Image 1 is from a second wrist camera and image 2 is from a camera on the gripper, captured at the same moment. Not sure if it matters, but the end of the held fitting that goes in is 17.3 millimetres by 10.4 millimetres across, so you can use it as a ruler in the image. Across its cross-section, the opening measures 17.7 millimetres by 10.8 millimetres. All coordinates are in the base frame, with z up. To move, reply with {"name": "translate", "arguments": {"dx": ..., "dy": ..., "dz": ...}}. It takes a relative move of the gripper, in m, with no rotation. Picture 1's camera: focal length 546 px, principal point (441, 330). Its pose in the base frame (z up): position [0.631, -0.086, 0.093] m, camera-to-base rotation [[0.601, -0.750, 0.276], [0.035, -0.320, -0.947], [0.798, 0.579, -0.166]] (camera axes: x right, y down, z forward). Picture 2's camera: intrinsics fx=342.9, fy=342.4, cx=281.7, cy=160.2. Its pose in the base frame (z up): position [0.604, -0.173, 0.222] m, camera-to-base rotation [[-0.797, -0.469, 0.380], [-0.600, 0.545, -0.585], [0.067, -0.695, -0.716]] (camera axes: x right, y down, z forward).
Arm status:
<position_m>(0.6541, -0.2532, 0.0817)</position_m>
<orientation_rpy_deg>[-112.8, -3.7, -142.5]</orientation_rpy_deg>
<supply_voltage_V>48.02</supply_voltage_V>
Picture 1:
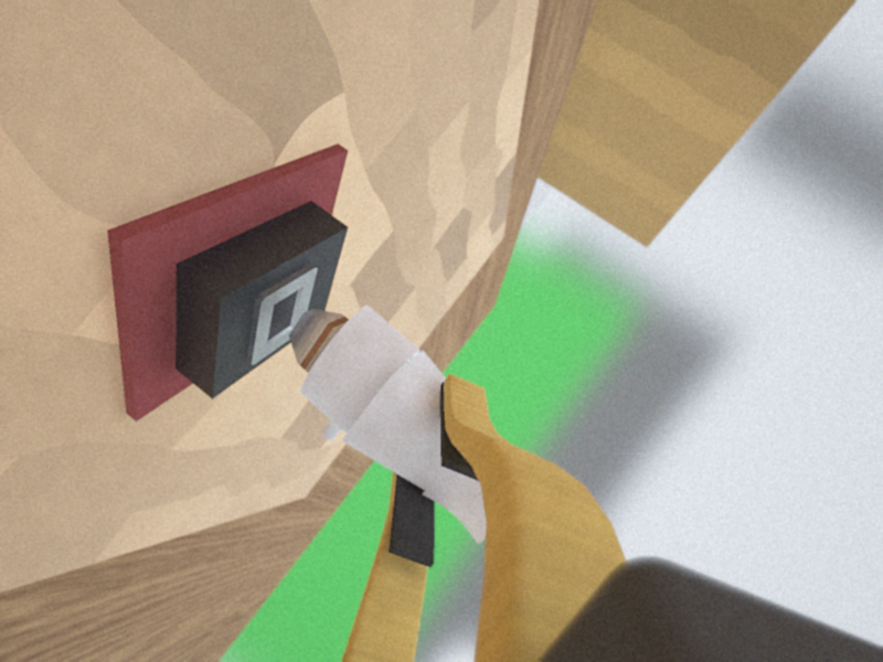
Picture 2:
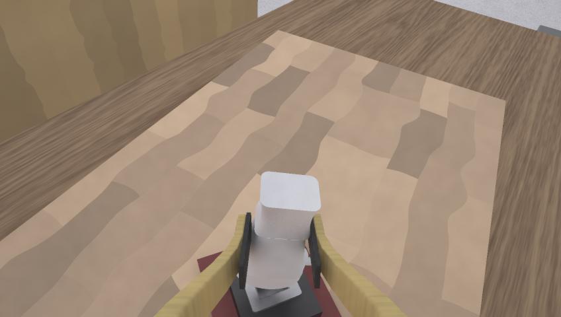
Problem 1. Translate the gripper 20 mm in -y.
{"name": "translate", "arguments": {"dx": 0.0000, "dy": -0.0200, "dz": 0.0000}}

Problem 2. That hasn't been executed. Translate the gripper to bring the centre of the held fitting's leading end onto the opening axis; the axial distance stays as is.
{"name": "translate", "arguments": {"dx": -0.0014, "dy": -0.0044, "dz": 0.0000}}
